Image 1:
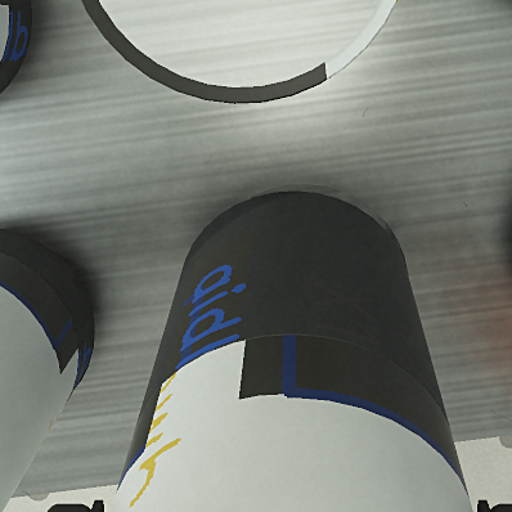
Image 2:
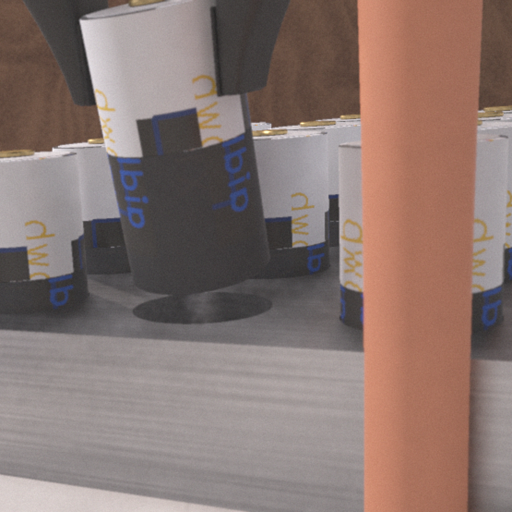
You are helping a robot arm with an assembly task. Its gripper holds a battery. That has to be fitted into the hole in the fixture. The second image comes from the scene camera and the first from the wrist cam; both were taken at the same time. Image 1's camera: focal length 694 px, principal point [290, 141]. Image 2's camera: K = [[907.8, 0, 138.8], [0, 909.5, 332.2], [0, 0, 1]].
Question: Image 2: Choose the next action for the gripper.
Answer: Tilt the battery's rear end 6° right and 9° away from the camera, pivoting on its tip. Move the battery 3 mm toward the camera. Then guide it straight in.

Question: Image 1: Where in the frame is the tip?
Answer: [294, 293]

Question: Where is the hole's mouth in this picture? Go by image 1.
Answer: [302, 287]

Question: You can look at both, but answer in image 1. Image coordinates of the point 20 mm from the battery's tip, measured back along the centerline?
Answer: [293, 388]

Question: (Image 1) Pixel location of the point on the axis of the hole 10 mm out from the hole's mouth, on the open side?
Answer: [303, 313]

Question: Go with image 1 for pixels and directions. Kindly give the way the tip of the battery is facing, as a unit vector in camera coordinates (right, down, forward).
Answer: [0.01, -0.36, 0.93]

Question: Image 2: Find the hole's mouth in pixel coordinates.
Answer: [202, 307]

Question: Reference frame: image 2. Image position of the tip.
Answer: [200, 268]

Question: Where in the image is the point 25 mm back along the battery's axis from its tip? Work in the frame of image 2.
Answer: [183, 166]

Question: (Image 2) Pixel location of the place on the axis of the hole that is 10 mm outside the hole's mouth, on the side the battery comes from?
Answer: [200, 265]

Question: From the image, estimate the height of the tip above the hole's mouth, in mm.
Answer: 9

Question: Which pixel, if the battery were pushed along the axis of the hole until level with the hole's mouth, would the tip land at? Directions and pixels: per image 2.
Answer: [202, 304]

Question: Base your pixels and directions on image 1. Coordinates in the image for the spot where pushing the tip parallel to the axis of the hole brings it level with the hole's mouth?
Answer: [294, 272]

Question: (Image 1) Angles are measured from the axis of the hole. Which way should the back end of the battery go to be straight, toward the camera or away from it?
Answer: Toward the camera, by 11°.

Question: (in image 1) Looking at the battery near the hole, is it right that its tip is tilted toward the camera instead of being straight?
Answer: Yes
